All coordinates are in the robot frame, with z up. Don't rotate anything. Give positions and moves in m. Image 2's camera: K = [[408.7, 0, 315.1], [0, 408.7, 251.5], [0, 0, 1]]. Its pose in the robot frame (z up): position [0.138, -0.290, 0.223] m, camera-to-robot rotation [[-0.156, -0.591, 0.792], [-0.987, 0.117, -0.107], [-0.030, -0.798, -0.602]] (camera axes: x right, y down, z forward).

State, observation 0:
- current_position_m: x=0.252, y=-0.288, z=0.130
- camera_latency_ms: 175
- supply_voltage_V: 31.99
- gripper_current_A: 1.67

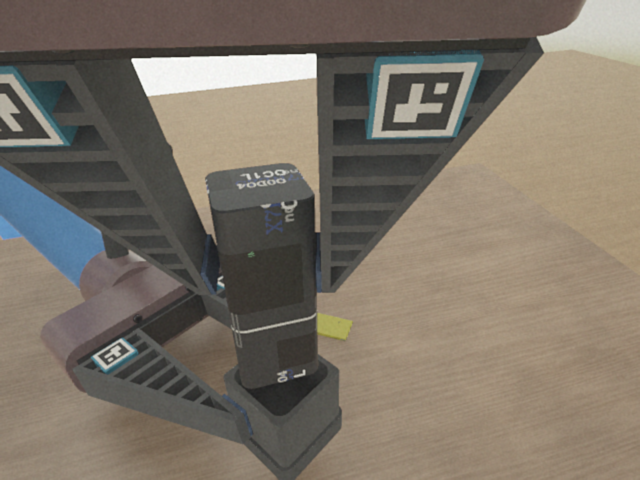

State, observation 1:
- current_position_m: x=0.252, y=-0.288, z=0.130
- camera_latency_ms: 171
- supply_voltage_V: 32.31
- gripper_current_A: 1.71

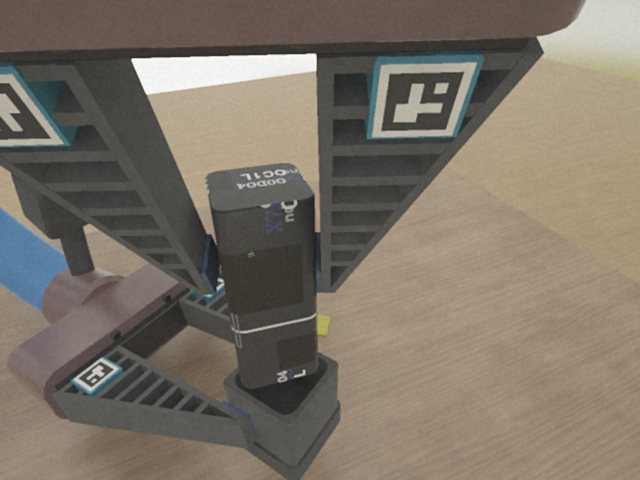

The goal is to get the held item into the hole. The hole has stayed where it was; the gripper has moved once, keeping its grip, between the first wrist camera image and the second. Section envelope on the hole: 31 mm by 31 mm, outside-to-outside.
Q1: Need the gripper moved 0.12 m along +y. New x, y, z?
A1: x=0.252, y=-0.168, z=0.130
